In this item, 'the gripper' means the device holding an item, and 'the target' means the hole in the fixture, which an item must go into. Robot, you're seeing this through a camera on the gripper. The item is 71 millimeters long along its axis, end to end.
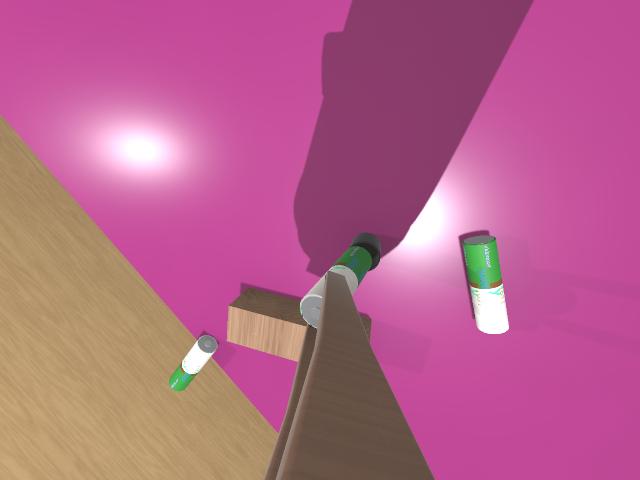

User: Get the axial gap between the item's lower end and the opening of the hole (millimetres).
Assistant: 3.3 mm

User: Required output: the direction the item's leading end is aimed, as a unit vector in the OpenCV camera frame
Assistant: [0.42, -0.33, 0.85]

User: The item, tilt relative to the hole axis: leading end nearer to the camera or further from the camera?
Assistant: nearer

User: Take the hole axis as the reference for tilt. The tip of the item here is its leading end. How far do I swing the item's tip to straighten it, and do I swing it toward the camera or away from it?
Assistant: 8°, away from the camera

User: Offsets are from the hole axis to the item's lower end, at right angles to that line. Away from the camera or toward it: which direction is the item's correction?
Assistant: Toward the camera.

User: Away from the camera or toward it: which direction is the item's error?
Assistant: Away from the camera.

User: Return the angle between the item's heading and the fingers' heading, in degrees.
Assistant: 24 degrees

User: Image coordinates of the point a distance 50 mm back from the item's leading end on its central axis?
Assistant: (331, 293)

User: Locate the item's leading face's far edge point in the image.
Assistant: (355, 271)

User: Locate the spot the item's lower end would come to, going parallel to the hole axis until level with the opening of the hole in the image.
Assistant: (358, 257)

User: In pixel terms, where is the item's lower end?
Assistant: (357, 259)

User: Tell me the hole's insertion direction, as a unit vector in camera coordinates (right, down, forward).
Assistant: [0.22, -0.26, 0.94]

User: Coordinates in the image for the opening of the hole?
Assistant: (363, 256)
